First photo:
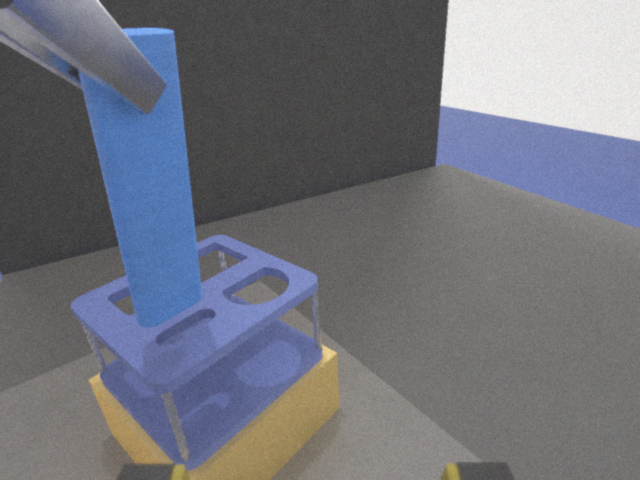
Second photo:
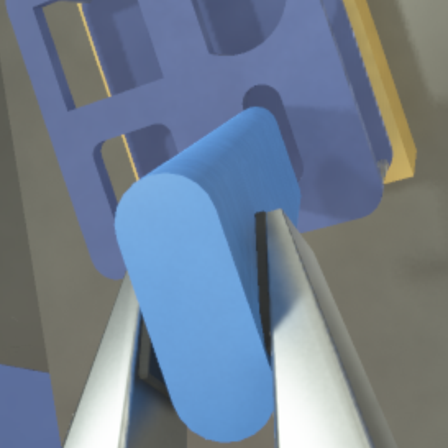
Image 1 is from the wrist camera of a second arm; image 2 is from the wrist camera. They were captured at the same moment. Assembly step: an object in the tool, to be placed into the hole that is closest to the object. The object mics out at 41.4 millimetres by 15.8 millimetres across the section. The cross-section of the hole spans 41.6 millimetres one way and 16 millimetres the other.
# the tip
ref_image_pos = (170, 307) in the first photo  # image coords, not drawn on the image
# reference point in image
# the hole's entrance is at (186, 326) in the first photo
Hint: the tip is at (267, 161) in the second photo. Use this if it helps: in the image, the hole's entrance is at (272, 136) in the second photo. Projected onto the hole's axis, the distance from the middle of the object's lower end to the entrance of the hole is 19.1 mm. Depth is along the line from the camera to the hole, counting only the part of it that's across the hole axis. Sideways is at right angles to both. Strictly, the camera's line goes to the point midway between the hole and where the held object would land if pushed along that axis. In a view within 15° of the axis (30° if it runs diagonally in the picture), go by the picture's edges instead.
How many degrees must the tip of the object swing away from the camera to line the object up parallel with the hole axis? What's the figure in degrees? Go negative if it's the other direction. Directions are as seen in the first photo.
-9
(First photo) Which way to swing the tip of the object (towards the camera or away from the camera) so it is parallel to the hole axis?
Towards
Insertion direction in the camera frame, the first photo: [0.05, 0.88, 0.46]
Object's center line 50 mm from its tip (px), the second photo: (255, 186)
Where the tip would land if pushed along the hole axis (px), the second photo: (278, 152)
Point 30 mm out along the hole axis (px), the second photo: (253, 150)
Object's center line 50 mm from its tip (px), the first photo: (159, 239)
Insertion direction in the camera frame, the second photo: [0.29, -0.10, 0.95]
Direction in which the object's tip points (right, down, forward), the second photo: [0.13, -0.04, 0.99]
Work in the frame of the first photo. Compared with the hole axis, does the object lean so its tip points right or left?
Left
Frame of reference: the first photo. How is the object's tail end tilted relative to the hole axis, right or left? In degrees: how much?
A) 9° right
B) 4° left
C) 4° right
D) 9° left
C
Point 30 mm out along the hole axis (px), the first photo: (176, 287)
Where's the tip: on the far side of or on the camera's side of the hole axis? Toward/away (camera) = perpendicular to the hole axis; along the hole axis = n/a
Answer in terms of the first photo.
Camera's side
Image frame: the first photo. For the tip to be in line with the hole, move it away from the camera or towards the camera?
Away
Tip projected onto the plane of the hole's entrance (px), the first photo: (177, 331)
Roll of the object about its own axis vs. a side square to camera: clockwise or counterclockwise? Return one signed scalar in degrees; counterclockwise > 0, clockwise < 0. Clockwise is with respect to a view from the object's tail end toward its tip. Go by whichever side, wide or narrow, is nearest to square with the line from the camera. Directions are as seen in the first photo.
27
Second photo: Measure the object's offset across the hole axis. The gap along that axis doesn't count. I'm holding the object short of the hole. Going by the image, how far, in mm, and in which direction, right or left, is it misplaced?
2.4 mm, right
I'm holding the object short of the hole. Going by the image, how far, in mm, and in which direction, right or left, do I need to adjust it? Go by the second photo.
2.4 mm, left
